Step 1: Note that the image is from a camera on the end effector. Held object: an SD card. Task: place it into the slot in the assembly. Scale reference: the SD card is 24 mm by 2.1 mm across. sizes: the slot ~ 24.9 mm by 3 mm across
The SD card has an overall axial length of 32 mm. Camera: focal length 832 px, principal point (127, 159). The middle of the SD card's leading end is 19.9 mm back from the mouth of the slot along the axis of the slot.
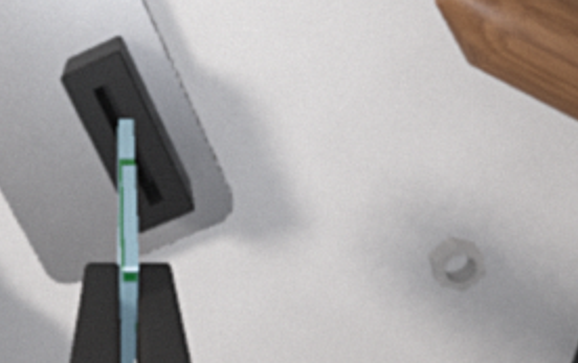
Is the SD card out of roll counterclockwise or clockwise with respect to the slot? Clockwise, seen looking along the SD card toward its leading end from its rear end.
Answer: Clockwise
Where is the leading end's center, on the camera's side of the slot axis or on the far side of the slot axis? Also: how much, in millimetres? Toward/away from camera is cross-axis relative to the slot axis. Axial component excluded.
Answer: 1.0 mm to the camera's side
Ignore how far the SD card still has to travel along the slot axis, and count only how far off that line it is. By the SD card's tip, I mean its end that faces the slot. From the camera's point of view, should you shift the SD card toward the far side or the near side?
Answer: The far side
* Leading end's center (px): (124, 181)
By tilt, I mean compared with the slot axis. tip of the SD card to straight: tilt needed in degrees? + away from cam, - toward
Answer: +17°
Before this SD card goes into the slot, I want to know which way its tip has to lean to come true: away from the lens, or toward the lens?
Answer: Away from the lens
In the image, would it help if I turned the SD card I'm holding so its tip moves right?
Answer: Yes
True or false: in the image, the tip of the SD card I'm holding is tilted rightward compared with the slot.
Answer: False
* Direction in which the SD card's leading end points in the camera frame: [-0.02, -0.60, 0.80]
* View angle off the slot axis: 19 degrees
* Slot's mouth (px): (129, 146)
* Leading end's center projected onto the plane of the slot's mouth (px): (126, 141)
